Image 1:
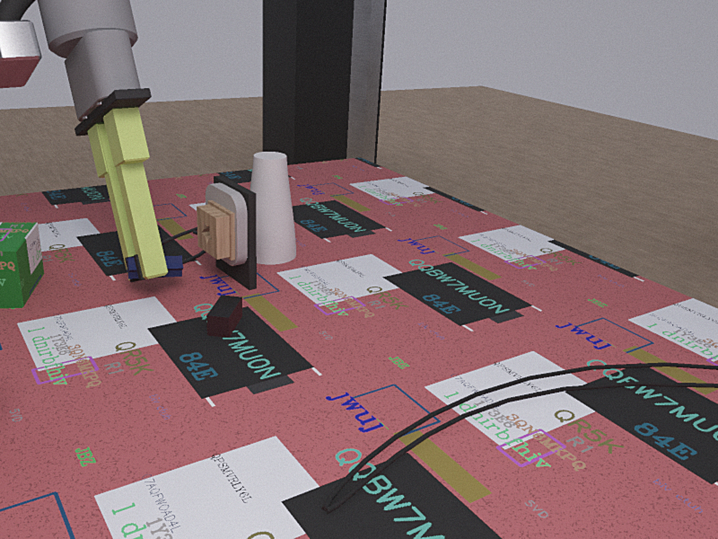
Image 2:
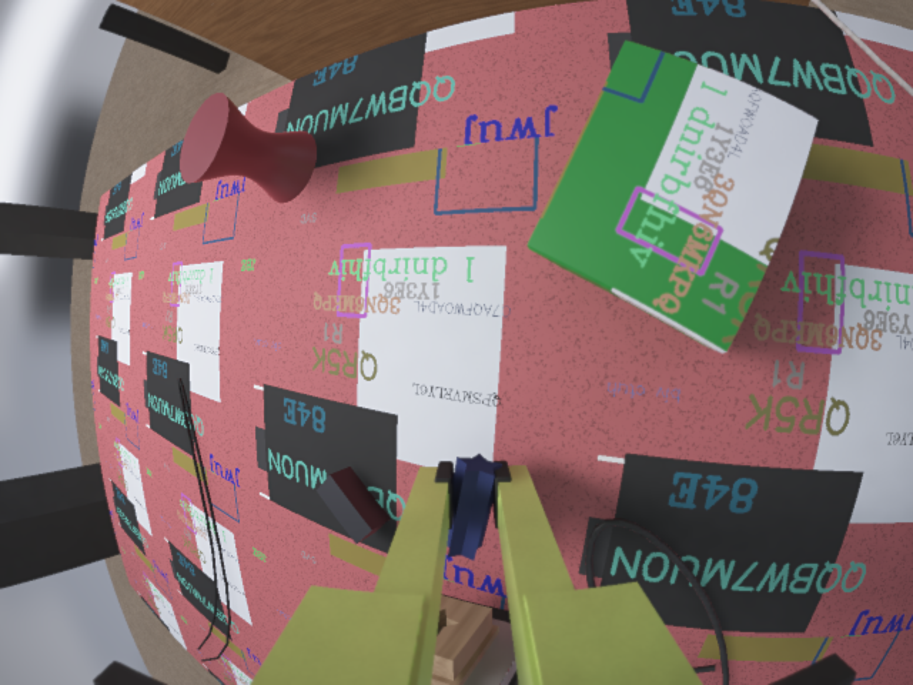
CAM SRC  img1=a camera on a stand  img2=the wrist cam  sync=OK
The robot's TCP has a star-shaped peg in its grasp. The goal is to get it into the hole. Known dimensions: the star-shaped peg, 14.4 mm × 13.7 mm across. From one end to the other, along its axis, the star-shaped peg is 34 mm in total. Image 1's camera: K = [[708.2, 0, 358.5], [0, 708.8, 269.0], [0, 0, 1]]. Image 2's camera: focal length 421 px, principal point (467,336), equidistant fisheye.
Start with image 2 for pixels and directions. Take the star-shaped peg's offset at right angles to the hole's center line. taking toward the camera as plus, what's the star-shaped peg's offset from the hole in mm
-17.3 mm
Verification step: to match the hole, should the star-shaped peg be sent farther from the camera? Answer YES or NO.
NO
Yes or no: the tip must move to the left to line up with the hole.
yes
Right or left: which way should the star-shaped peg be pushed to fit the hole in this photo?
It should be pushed to the left.
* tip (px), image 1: (181,265)
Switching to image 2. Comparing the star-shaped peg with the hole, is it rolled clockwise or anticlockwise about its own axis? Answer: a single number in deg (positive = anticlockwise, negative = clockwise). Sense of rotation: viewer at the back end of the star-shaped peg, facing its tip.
25
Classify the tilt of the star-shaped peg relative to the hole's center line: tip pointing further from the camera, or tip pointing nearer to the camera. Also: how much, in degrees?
11° further
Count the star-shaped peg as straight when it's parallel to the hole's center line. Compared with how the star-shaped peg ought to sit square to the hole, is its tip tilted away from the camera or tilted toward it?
Away from the camera
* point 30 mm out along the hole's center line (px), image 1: (164,240)
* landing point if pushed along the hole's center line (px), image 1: (207,259)
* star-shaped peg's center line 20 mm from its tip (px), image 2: (471,501)
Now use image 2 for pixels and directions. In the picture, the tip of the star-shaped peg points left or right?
left
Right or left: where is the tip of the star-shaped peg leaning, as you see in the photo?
left
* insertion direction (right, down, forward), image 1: [0.79, -0.20, 0.58]
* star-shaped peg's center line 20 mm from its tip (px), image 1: (150,266)
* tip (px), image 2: (461,547)
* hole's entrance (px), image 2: (434,621)
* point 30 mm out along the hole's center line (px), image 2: (429,545)
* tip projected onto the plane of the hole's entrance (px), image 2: (462,591)
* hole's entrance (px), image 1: (206,232)
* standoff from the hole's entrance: 19.1 mm
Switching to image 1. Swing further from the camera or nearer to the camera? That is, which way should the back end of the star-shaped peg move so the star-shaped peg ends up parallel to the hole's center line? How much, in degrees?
11° nearer
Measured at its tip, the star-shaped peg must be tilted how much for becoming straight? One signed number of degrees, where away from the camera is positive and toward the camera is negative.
+11°
